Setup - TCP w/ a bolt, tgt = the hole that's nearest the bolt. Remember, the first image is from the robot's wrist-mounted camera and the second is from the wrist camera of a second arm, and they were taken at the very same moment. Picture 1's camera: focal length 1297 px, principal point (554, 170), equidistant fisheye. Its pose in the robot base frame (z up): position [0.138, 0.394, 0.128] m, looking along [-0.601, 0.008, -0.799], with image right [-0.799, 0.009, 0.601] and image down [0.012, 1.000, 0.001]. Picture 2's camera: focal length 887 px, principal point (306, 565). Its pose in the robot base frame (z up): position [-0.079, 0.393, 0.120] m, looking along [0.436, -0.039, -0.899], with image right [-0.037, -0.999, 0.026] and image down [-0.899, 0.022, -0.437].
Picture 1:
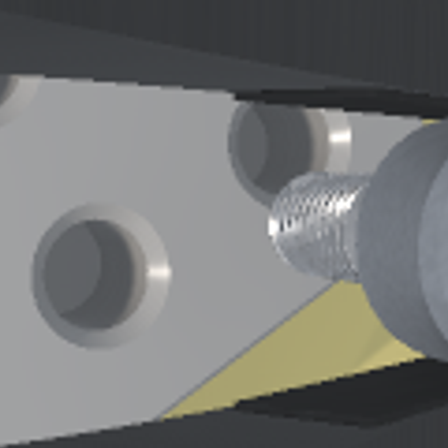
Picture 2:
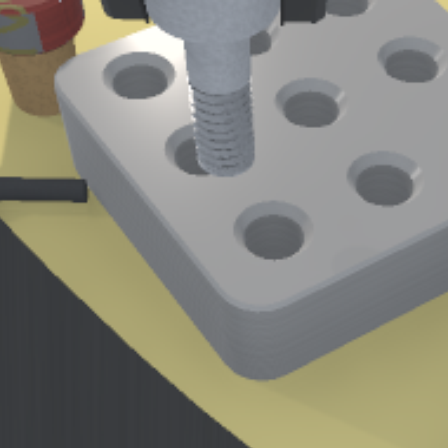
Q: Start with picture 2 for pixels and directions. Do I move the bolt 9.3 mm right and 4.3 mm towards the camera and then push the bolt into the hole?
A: Yes. It's already straight, so go ahead.
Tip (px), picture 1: (314, 223)
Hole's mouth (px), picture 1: (291, 143)
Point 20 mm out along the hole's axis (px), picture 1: (367, 140)
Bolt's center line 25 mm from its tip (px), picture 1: (428, 235)
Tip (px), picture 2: (226, 158)
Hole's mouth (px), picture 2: (273, 229)
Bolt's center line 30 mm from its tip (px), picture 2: (214, 8)
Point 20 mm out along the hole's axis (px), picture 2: (273, 149)
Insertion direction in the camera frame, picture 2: [-0.03, 0.44, 0.90]
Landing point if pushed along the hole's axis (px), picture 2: (229, 216)
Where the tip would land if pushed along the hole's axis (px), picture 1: (261, 219)
